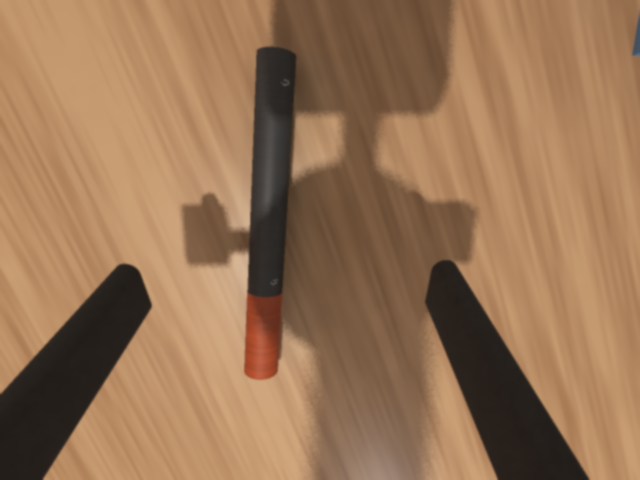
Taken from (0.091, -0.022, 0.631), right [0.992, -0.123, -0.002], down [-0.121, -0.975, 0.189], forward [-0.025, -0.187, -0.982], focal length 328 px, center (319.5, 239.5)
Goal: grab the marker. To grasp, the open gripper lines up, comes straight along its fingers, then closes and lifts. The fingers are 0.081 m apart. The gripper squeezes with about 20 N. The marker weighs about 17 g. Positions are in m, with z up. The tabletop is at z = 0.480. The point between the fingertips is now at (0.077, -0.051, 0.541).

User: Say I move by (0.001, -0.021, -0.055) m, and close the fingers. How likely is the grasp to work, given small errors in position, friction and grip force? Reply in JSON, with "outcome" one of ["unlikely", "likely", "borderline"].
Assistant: {"outcome": "likely"}

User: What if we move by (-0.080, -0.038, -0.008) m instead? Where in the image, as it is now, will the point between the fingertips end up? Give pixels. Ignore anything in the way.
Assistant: (73, 412)

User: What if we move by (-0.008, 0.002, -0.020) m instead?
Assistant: (270, 265)

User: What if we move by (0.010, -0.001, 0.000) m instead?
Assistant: (320, 283)
